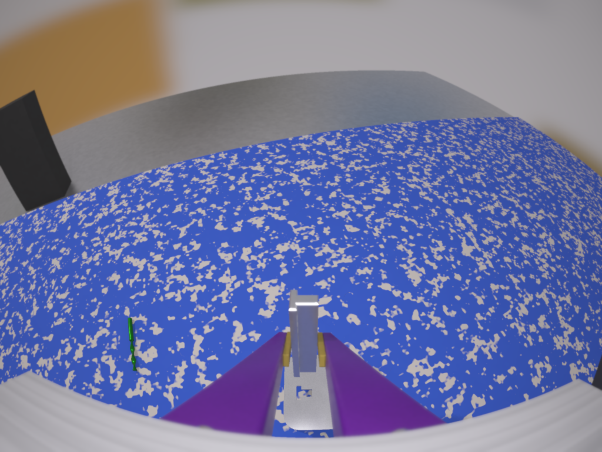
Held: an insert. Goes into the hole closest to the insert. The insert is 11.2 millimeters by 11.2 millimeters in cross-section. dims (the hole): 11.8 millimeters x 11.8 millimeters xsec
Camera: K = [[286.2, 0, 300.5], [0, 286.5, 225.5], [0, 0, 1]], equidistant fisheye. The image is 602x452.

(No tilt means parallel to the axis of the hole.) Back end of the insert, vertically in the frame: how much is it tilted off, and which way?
13°, up

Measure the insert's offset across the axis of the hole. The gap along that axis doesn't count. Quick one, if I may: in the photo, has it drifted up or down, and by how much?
Down, 4 mm

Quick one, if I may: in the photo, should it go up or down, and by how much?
Up, 4 mm
